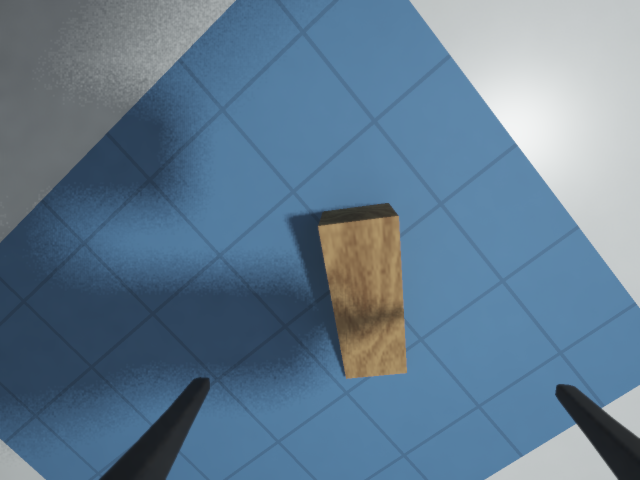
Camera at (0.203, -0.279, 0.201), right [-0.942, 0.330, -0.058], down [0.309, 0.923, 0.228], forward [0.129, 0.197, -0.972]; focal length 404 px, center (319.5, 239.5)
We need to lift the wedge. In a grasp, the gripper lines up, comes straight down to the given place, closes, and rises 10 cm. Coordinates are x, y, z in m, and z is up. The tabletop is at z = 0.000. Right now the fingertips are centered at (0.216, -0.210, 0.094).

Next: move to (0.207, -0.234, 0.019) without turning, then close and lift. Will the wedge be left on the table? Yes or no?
No

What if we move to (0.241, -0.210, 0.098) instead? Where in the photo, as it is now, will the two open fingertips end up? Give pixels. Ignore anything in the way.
(130, 411) and (472, 420)

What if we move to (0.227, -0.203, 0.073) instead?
(207, 373) and (495, 379)

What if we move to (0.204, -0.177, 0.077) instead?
(289, 424) and (583, 431)

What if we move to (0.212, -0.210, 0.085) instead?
(227, 364) and (551, 370)
